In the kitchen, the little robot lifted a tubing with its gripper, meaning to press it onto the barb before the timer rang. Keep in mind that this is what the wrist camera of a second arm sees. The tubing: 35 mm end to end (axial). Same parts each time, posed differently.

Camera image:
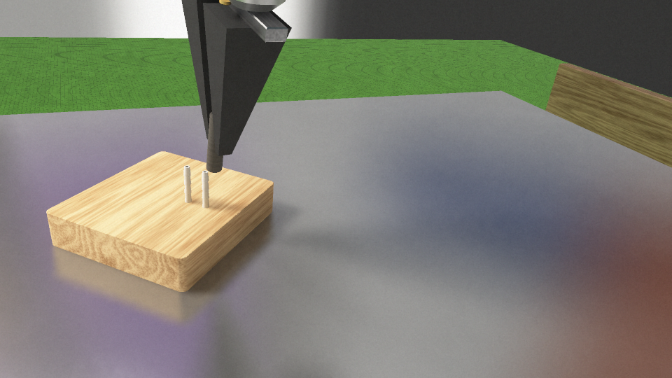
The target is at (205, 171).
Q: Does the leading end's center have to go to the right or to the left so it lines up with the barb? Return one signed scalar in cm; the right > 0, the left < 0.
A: -0.50
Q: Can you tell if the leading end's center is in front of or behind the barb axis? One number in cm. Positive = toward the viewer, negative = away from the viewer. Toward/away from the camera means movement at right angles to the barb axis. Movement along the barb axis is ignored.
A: 0.13
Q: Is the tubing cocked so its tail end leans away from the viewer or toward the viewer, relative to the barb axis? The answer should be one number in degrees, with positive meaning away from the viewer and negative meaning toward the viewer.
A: -10
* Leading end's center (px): (214, 168)
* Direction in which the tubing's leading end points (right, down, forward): [-0.21, 0.78, 0.59]

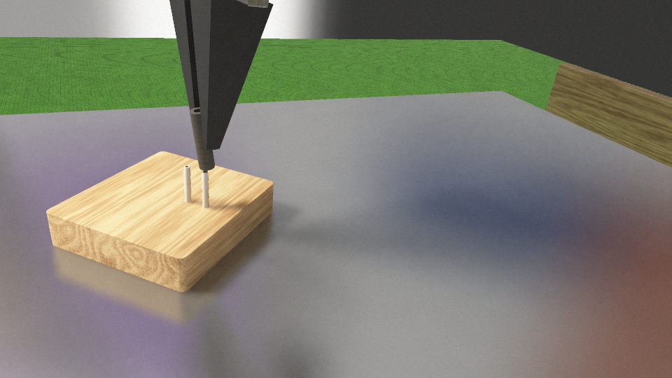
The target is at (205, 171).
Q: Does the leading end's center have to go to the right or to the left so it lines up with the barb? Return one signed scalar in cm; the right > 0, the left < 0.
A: -0.12
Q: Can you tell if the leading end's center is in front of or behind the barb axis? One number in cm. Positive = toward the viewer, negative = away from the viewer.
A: -0.12
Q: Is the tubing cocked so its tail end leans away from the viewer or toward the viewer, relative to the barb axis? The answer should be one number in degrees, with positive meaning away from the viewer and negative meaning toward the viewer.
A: -4
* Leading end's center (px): (207, 167)
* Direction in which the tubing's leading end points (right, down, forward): [0.00, 0.84, 0.55]

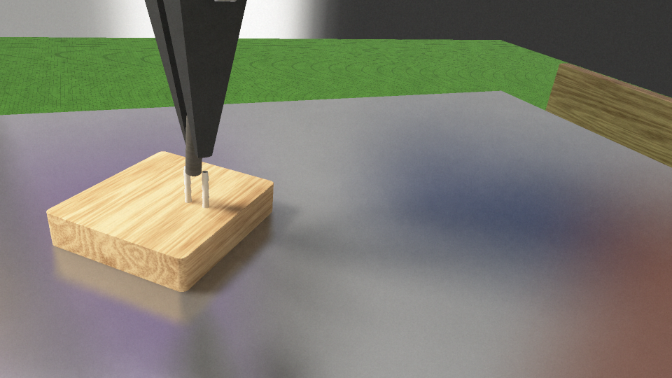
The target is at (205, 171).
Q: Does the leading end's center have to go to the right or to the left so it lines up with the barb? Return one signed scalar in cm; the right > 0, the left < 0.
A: 0.63
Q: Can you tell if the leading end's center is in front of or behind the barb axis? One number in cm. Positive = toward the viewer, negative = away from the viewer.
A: 0.18
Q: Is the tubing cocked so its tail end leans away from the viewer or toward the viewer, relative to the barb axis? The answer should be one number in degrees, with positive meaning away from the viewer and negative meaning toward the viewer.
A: -9
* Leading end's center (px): (193, 172)
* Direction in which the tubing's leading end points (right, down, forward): [-0.18, 0.80, 0.57]

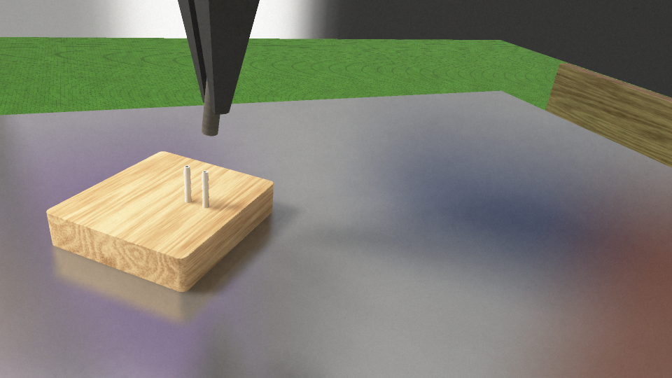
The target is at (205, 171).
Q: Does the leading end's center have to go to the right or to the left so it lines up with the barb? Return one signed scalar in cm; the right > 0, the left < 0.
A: -0.29
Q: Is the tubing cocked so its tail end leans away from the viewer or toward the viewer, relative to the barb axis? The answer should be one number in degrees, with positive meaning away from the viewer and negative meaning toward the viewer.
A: -2
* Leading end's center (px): (209, 132)
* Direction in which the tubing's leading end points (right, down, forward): [-0.21, 0.86, 0.46]

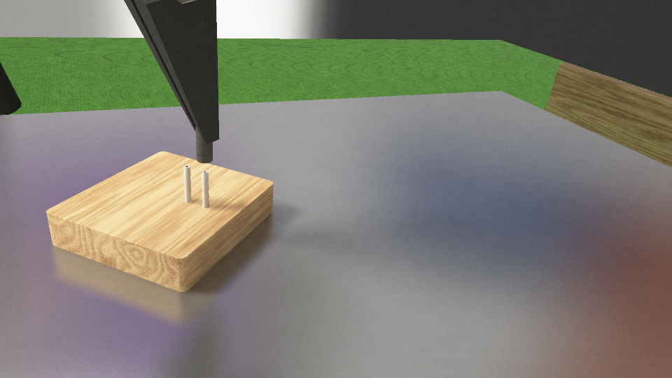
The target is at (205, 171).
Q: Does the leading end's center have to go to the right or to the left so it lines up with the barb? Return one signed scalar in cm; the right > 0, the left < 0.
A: 0.01
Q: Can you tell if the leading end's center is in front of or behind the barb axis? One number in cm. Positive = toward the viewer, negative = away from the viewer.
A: 0.18
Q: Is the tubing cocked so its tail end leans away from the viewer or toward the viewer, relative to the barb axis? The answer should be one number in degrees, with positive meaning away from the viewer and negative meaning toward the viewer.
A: -1
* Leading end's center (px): (204, 160)
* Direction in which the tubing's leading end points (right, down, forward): [-0.11, 0.87, 0.48]

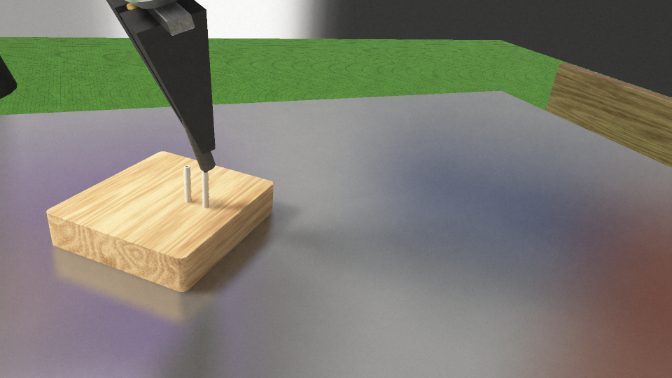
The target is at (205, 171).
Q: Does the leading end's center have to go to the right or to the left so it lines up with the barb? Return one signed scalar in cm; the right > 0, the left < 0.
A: -0.16
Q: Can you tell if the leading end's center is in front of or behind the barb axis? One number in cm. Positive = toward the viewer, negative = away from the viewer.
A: -0.07
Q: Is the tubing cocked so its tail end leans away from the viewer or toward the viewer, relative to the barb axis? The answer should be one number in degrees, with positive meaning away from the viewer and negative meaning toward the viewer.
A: -11
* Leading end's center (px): (207, 166)
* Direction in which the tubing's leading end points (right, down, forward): [0.12, 0.74, 0.66]

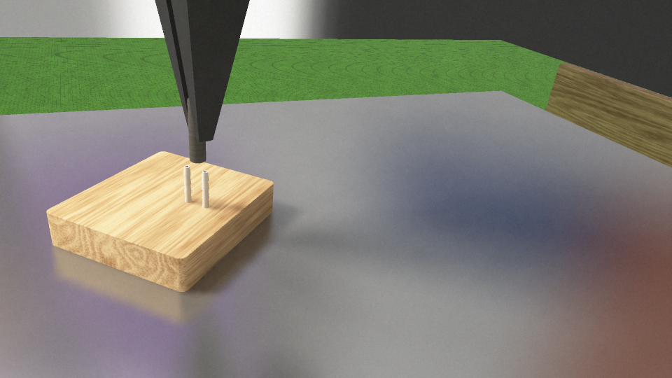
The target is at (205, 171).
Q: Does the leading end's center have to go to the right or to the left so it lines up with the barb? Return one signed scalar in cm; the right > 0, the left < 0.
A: 0.37
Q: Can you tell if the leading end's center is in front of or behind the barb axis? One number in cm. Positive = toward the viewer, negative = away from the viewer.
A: 0.39
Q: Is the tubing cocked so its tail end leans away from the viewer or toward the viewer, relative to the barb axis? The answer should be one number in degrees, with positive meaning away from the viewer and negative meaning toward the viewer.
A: 0
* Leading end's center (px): (197, 160)
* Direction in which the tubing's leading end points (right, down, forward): [-0.10, 0.88, 0.46]

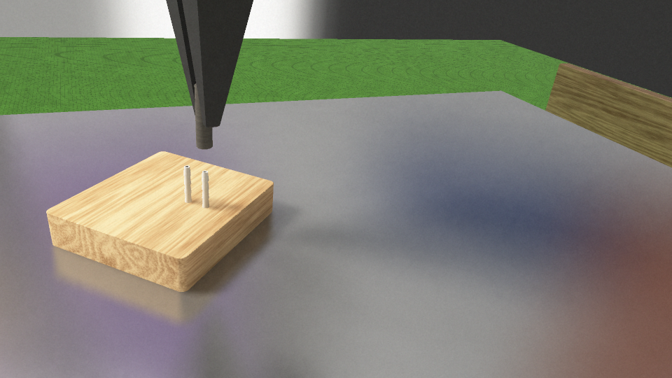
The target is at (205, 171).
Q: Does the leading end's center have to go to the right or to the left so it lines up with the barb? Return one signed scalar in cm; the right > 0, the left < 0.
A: 0.00
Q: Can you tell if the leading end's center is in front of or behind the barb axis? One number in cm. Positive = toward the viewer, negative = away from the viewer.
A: 0.00
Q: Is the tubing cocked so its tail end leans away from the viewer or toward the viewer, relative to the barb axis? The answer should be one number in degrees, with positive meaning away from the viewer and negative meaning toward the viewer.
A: 0
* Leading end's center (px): (204, 146)
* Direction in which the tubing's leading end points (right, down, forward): [-0.10, 0.88, 0.46]
